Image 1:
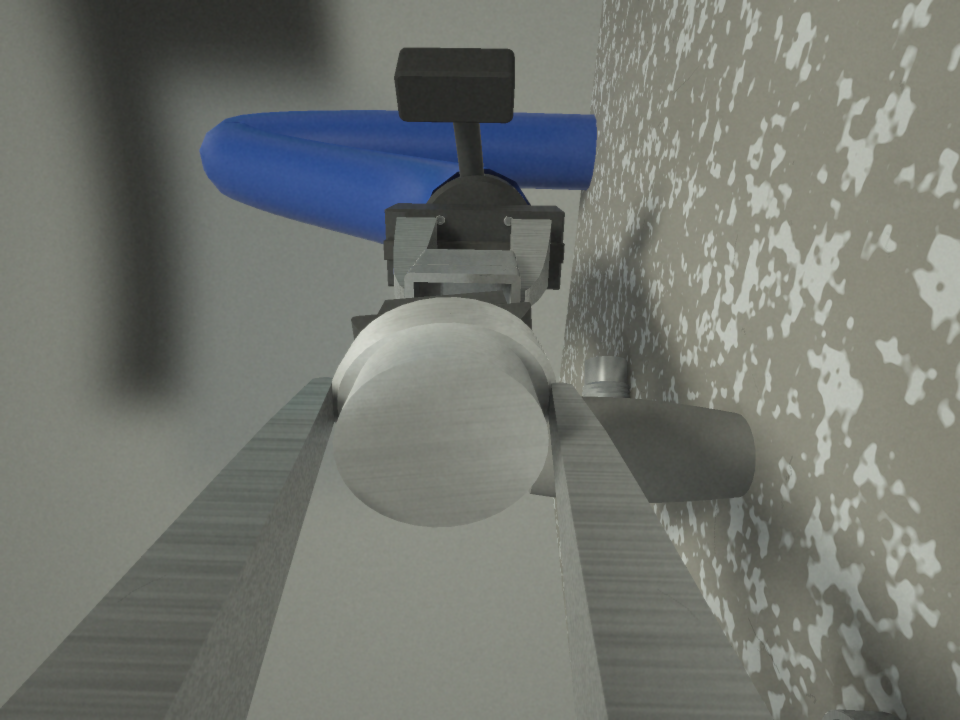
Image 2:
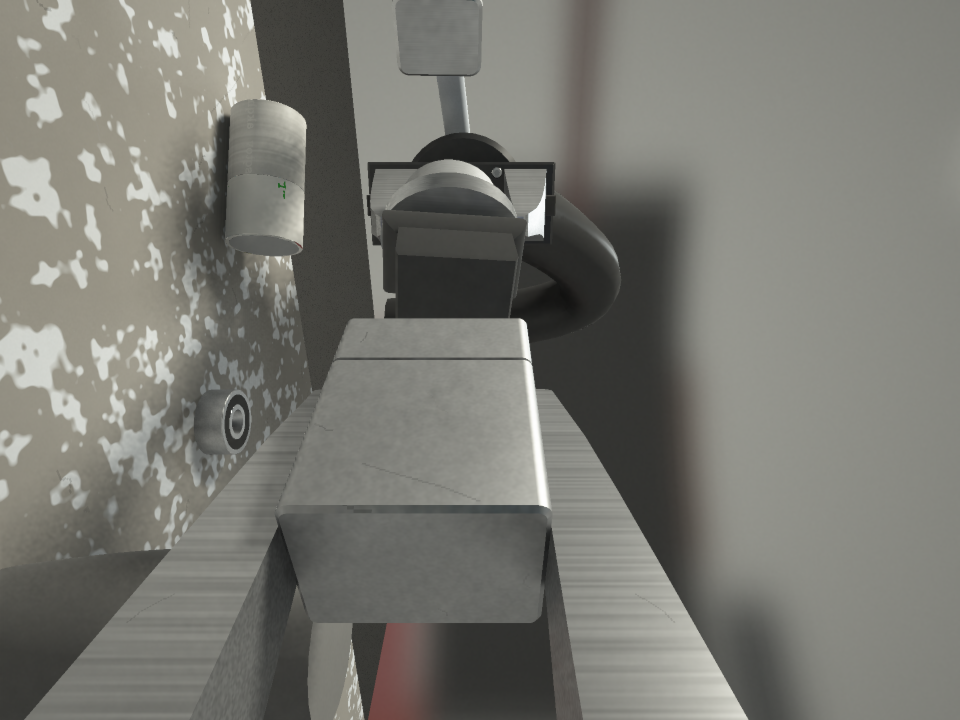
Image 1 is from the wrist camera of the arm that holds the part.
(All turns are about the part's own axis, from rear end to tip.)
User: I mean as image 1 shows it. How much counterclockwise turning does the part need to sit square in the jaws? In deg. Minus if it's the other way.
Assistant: -5

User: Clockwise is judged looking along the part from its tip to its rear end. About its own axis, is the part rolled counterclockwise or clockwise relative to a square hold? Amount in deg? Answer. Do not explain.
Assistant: clockwise, 5°

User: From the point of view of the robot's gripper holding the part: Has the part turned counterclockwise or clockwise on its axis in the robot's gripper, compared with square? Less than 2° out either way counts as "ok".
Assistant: counterclockwise
